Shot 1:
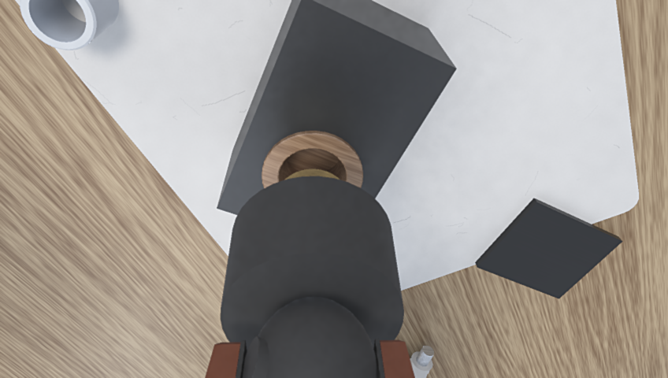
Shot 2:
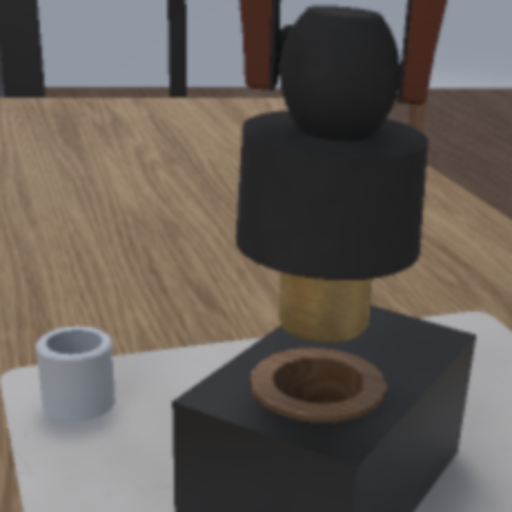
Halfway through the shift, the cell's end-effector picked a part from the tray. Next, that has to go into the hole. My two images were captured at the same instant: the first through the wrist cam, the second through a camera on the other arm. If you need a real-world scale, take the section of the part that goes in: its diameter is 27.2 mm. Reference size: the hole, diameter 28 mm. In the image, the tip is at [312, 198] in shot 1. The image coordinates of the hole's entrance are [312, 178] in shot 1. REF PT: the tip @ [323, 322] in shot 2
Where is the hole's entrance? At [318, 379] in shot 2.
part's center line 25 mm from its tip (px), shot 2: [328, 245]
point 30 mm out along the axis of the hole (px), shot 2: [325, 290]
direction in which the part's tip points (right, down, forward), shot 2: [-0.09, 0.88, 0.47]
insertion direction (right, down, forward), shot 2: [-0.09, 0.88, 0.47]
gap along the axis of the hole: 17.9 mm
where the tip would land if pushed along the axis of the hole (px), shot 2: [319, 374]
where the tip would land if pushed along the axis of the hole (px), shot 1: [312, 172]
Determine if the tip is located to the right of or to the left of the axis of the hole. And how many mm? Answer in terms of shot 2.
0.1 mm right
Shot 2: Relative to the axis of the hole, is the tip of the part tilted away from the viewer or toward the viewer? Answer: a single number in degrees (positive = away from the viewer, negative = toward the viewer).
0
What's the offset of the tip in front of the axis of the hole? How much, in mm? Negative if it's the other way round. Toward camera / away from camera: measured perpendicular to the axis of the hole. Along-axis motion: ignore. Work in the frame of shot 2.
-3.1
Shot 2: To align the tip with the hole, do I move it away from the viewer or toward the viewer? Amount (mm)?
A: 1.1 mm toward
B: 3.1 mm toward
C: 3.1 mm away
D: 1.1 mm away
B
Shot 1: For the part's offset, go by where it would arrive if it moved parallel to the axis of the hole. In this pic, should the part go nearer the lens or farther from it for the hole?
Farther
